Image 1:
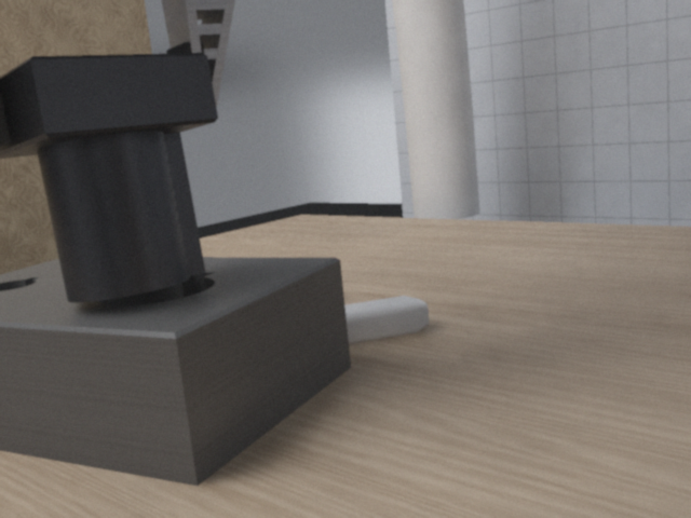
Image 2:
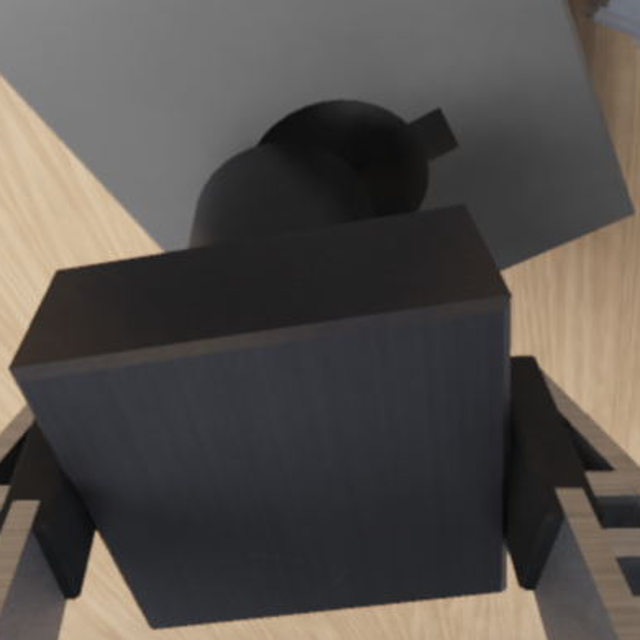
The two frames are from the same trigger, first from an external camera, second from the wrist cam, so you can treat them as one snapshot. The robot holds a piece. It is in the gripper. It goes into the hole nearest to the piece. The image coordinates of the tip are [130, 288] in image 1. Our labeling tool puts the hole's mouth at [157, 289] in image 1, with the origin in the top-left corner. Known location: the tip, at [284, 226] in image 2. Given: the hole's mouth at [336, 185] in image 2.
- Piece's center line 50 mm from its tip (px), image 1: [97, 121]
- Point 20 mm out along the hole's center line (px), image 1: [148, 227]
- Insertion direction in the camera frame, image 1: [0.10, 0.98, 0.19]
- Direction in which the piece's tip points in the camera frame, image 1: [0.16, 0.98, 0.12]
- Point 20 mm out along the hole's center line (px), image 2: [347, 247]
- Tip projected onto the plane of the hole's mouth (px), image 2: [284, 215]
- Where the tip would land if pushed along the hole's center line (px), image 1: [131, 300]
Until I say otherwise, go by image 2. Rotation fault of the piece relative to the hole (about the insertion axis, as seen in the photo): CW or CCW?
CW
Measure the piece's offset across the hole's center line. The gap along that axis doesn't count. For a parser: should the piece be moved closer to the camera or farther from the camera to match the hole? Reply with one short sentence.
It should be moved closer to the camera.
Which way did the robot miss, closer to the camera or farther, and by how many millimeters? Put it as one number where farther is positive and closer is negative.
+6 mm
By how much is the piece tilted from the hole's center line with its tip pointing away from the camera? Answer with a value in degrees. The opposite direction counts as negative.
5.6
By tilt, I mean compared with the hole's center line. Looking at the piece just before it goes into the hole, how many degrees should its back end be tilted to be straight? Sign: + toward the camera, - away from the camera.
-5.6°
